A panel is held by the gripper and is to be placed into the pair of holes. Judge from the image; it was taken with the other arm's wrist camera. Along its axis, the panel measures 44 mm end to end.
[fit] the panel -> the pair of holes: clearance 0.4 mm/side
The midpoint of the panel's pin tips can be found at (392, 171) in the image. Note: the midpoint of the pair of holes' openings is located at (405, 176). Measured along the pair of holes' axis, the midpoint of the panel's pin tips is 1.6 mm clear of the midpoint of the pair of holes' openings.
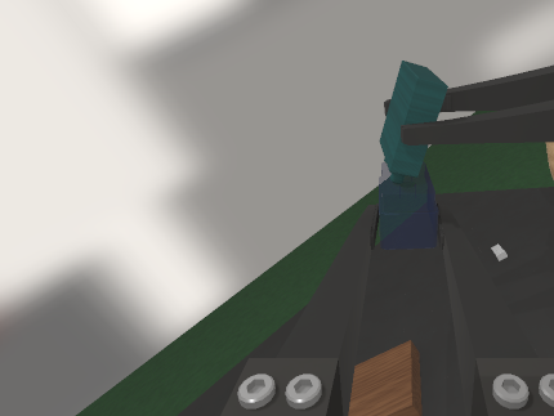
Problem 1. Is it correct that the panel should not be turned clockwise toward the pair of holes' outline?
No
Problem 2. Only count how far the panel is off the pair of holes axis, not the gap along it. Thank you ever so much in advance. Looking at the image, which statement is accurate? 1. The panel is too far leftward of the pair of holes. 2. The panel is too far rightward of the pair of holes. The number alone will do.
1
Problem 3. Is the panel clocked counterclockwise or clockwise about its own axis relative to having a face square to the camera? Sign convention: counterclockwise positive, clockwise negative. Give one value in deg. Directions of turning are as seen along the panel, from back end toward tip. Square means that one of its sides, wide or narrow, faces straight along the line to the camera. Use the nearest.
16
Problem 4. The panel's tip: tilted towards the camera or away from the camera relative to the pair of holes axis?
away
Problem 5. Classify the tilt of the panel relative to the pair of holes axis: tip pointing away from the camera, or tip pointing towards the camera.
away
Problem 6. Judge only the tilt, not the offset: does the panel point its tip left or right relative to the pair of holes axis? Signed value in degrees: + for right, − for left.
-16
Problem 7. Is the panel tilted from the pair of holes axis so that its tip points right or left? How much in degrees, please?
left, 16 degrees
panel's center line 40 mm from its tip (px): (420, 81)
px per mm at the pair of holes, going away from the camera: 0.8
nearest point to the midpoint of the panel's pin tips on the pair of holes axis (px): (405, 172)
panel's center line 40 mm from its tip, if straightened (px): (391, 76)
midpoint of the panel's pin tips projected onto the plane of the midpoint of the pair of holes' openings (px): (392, 175)
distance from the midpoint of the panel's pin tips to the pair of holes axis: 5.8 mm
